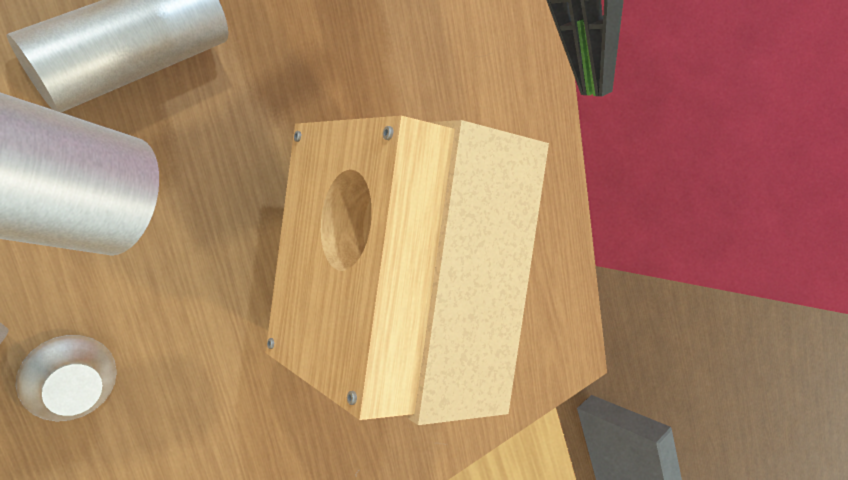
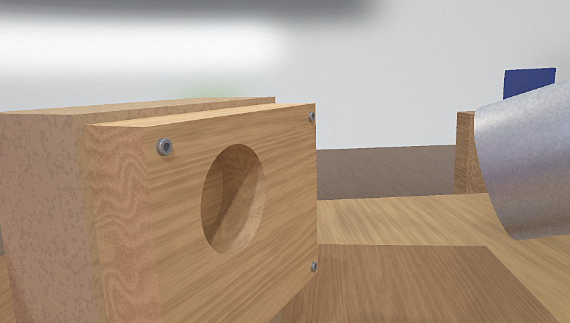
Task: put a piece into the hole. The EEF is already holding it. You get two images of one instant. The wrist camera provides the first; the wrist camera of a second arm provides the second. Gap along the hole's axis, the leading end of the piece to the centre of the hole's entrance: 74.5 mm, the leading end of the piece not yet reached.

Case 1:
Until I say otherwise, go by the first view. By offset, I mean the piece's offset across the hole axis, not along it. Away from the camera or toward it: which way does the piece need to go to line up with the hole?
away

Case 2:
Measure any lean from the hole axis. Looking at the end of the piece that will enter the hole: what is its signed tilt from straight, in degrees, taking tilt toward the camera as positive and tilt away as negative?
-20°

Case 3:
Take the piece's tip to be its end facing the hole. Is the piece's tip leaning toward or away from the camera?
It's leaning away from the camera.

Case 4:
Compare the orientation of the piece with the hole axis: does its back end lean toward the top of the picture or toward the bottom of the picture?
Up
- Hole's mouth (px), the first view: (344, 220)
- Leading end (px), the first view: (121, 195)
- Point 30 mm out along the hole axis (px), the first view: (263, 210)
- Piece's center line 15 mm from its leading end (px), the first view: (62, 181)
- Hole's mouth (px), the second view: (236, 199)
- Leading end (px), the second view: (499, 172)
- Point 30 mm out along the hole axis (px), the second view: (322, 210)
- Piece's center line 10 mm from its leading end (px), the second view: (549, 161)
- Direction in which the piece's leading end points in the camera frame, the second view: [-0.75, 0.25, 0.62]
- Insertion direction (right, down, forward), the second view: [-0.88, -0.07, 0.47]
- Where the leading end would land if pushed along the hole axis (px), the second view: (234, 153)
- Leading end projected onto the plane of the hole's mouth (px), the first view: (366, 224)

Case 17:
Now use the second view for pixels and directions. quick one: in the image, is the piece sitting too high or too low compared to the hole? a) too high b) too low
a

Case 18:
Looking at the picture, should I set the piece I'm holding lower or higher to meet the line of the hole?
lower
